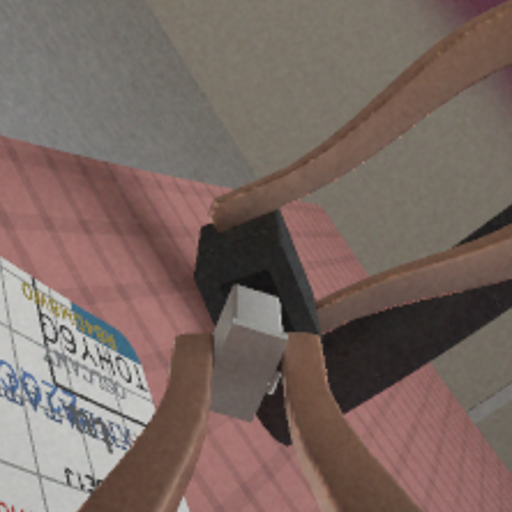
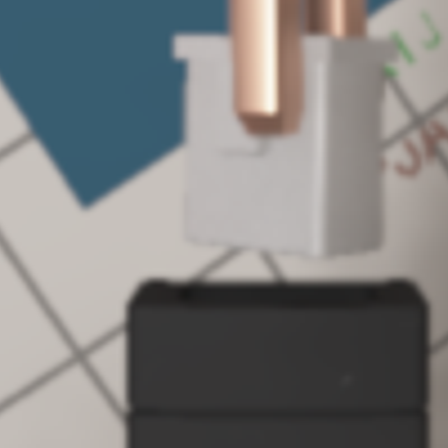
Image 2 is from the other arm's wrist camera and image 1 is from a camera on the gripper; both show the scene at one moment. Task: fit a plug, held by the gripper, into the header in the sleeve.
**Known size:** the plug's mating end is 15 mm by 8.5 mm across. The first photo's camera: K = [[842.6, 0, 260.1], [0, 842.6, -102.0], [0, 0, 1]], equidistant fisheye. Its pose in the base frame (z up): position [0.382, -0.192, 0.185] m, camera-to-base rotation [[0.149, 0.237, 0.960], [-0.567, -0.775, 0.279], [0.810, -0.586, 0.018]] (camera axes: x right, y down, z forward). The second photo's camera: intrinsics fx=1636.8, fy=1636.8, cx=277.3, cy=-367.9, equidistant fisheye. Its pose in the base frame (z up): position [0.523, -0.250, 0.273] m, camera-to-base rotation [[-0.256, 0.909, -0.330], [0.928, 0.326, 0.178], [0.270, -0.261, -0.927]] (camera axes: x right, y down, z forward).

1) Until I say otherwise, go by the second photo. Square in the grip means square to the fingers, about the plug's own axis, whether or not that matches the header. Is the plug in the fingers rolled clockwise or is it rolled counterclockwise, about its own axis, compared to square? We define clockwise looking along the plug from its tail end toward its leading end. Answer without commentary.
Clockwise

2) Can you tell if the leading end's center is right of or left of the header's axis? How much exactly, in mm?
Right, 0.3 mm

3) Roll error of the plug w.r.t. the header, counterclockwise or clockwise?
Clockwise

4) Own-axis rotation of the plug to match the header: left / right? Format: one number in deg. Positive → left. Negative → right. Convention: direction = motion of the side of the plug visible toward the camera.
-41

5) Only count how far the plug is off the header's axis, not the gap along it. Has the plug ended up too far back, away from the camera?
Yes

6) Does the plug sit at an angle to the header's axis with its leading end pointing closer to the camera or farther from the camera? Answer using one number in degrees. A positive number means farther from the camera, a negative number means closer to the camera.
0
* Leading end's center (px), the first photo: (242, 326)
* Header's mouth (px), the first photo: (259, 313)
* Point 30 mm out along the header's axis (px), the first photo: (263, 402)
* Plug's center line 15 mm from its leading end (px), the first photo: (242, 366)
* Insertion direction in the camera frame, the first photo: [-0.02, 0.03, 1.00]
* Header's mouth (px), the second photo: (277, 293)
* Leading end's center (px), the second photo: (281, 246)
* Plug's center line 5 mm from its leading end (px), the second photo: (282, 187)
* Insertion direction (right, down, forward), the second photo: [0.00, 0.97, -0.26]
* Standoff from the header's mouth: 3.5 mm
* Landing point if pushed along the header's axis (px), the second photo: (281, 288)
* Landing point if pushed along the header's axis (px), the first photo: (242, 317)

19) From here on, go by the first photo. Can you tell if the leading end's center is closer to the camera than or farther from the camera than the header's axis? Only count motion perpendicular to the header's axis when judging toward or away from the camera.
Farther
